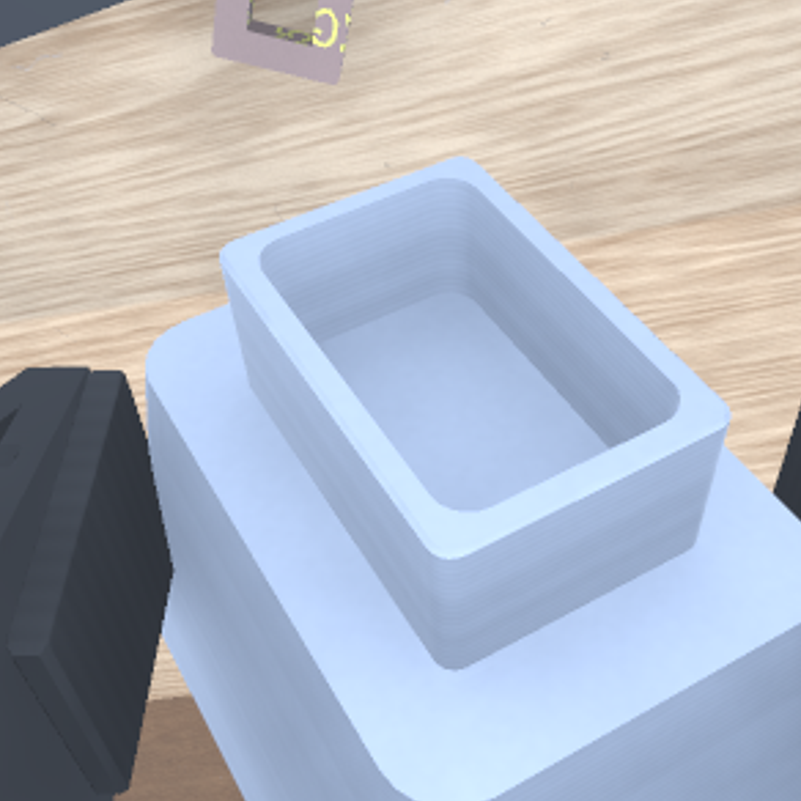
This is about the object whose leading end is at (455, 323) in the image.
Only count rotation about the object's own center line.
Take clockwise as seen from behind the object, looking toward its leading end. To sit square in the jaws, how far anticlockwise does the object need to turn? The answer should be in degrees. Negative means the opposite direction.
+31
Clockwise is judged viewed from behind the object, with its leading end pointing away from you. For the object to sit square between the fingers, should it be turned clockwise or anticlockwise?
Anticlockwise
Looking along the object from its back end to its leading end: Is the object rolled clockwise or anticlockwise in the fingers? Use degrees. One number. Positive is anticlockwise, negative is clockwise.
-31
